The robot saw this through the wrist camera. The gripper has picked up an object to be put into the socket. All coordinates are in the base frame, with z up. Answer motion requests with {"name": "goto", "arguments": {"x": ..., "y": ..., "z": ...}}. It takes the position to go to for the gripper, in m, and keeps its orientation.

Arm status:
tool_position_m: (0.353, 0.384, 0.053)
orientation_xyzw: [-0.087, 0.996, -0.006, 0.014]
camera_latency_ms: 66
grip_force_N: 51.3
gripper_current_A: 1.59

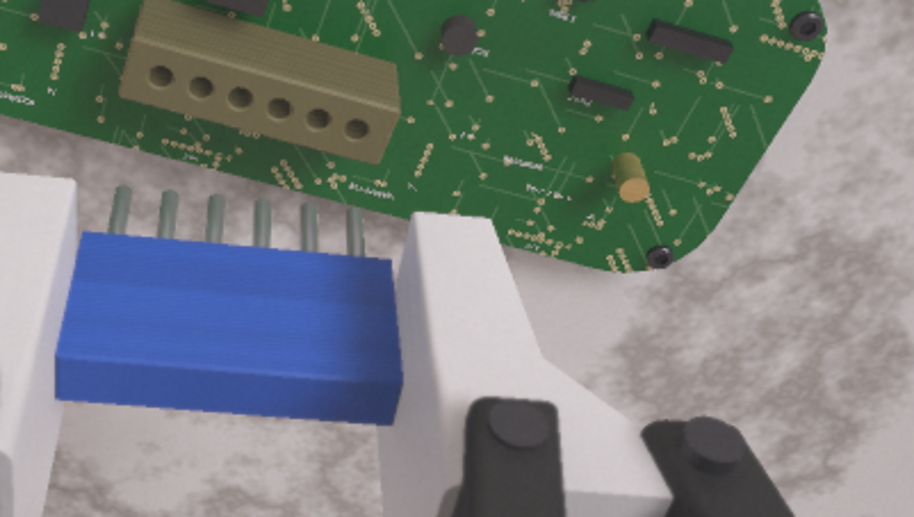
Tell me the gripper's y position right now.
0.384 m
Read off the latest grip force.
51.3 N
